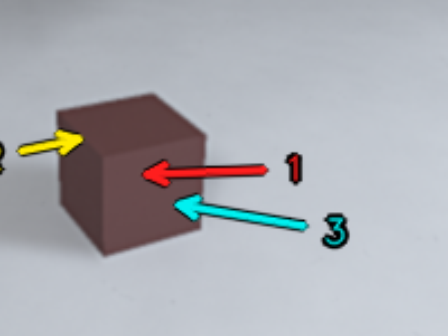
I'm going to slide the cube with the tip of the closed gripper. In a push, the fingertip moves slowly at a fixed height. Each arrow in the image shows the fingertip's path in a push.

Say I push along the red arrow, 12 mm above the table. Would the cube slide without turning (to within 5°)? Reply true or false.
false
